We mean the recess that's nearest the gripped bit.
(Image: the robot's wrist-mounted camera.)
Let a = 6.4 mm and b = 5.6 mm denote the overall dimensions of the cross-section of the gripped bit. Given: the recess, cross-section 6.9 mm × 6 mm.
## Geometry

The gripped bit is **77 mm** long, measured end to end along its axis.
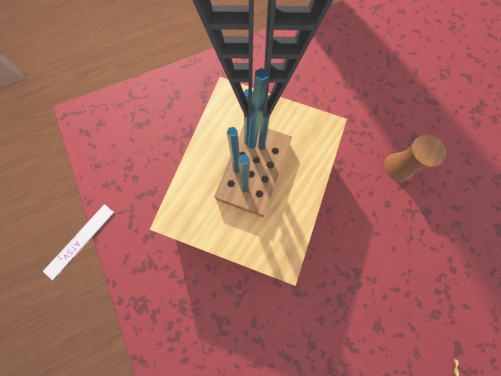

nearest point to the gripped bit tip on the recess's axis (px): [257, 145]
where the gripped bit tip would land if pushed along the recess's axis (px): [251, 160]
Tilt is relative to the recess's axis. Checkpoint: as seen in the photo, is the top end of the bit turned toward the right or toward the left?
right
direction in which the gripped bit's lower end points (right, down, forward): [-0.05, 0.24, 0.97]
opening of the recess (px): [256, 160]
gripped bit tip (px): [252, 145]
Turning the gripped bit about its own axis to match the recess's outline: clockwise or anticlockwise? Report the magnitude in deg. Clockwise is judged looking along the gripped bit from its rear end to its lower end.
Unclear from this view: somewhere between 34° clockwise and 1° clockwise. I'd look again from closer, or from another side.
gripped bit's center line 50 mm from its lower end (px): [257, 107]
